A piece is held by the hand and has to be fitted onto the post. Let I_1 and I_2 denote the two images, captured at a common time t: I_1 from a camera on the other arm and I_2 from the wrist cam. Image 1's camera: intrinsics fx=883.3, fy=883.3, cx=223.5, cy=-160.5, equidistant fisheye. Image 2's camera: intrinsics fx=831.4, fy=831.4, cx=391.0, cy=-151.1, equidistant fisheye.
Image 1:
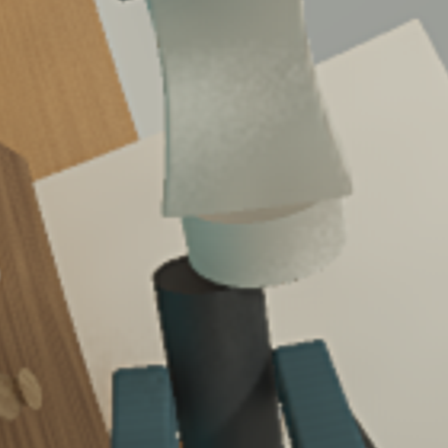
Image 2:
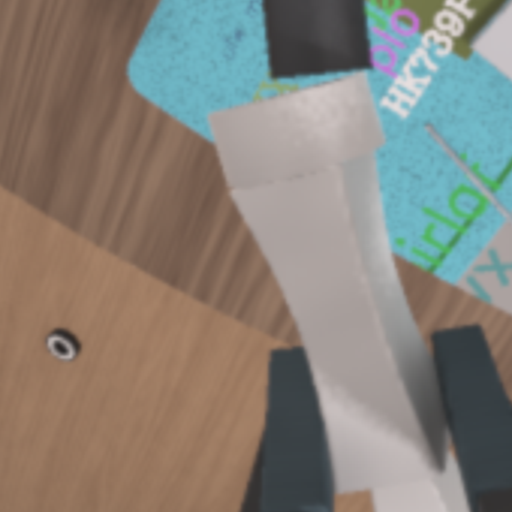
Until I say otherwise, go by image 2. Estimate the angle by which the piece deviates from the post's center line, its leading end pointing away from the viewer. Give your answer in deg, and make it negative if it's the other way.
1
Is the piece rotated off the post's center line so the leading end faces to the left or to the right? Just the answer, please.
Left
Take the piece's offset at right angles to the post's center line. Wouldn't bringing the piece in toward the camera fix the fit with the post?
No
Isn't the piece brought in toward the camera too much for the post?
Yes
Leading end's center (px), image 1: (267,244)
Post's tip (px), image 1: (206,270)
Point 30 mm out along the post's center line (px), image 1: (180,73)
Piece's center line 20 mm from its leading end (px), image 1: (248,124)
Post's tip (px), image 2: (321,74)
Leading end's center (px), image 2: (285,92)
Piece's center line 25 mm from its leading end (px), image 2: (336,256)
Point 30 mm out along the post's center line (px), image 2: (345,263)
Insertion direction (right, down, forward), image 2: [-0.12, -0.96, 0.25]
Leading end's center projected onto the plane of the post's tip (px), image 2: (284,78)
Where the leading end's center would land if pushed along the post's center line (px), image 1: (269,256)
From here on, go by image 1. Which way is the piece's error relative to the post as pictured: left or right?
Right
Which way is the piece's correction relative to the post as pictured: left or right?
Left
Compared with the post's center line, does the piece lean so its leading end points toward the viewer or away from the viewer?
Away
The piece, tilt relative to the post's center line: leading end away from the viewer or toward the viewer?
Away
